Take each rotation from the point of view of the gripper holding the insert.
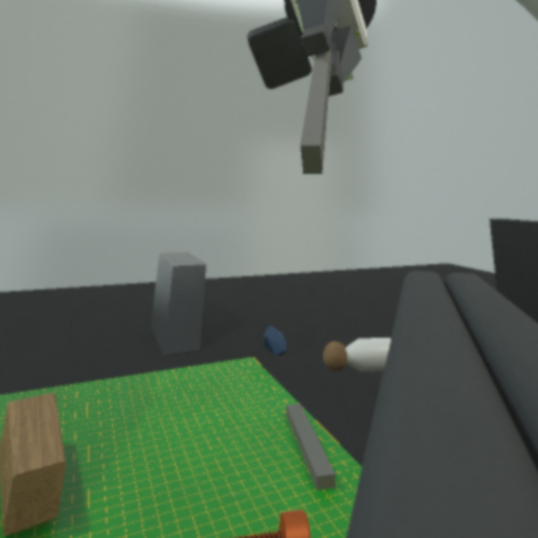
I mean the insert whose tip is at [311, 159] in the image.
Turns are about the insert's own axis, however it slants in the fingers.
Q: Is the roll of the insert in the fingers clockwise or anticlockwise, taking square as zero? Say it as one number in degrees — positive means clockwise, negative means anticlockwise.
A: -14
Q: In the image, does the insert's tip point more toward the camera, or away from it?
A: Toward
